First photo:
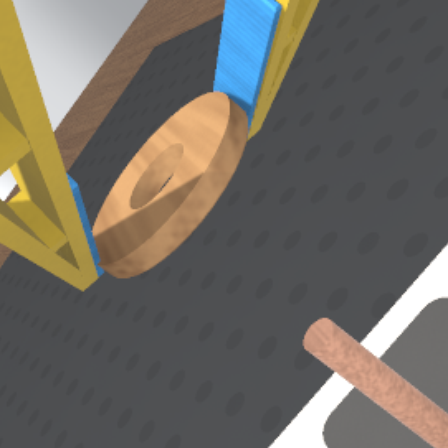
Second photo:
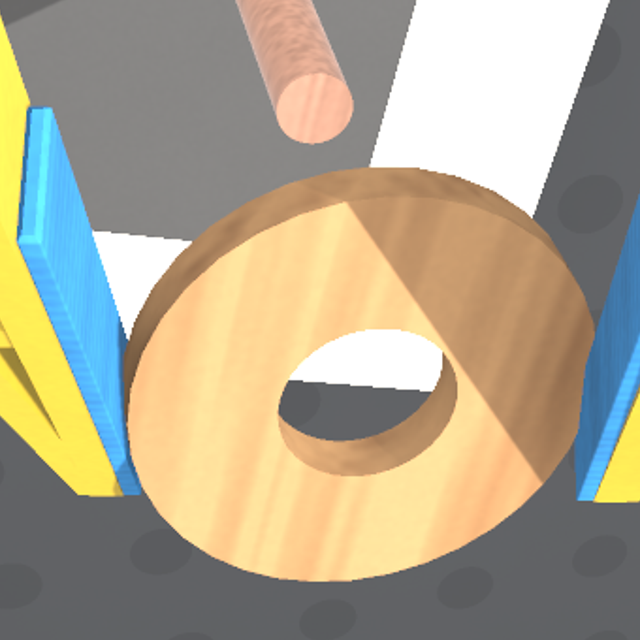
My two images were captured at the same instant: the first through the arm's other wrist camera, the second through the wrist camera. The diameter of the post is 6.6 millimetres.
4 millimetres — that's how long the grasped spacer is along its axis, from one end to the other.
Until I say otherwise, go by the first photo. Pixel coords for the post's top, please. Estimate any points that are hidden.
(317, 334)
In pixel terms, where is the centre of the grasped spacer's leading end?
(175, 190)
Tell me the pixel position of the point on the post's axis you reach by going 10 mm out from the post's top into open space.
(277, 303)
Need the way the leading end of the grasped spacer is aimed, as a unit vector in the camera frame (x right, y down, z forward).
[0.74, 0.56, 0.37]
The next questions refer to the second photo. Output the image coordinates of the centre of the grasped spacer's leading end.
(355, 370)
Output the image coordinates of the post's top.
(315, 109)
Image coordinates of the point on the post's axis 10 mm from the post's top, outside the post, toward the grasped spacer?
(338, 169)
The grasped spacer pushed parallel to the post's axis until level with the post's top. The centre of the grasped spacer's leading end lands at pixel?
(267, 114)
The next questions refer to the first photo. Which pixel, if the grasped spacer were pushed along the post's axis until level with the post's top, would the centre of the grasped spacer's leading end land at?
(330, 314)
